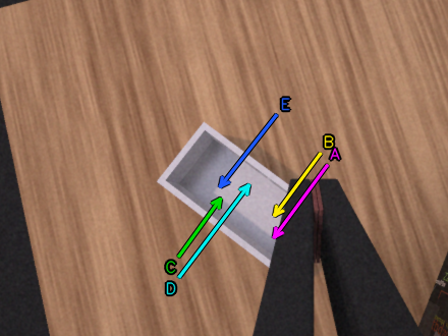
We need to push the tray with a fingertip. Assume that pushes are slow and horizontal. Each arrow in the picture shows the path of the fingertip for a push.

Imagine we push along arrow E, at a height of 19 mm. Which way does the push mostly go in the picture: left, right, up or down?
down

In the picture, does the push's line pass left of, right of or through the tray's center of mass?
Left of it

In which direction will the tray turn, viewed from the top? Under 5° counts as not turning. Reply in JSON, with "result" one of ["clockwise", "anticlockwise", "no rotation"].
{"result": "anticlockwise"}
